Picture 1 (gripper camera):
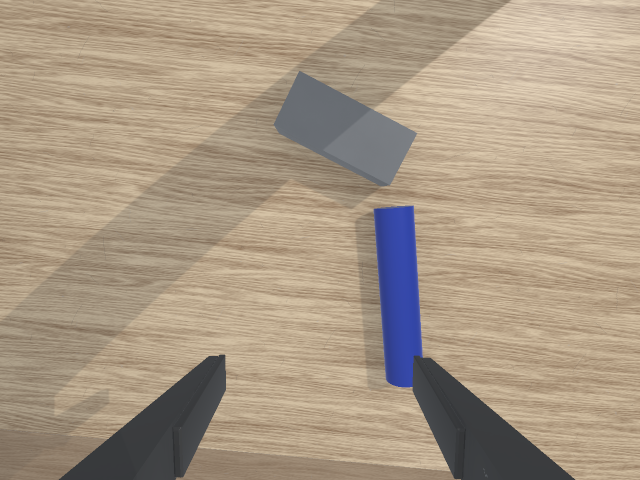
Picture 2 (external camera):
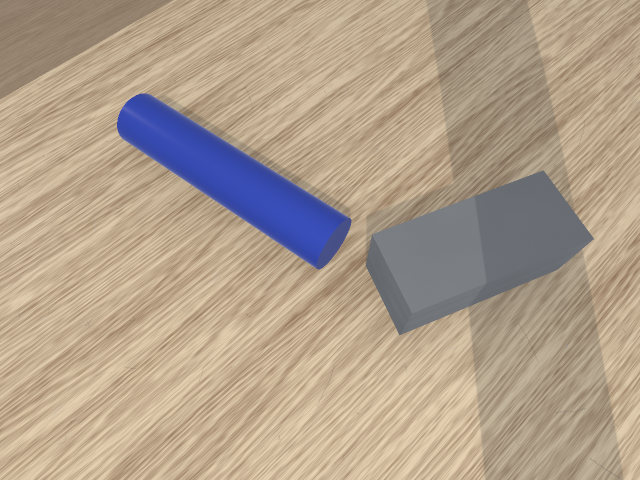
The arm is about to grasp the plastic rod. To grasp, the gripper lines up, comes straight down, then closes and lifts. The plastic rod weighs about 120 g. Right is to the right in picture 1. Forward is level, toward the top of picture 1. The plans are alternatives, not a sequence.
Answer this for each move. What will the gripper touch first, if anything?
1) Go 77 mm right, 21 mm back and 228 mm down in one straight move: The table
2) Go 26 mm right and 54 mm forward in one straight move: Nothing
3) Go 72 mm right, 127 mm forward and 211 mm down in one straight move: The plastic block
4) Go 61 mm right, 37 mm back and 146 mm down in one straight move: Nothing
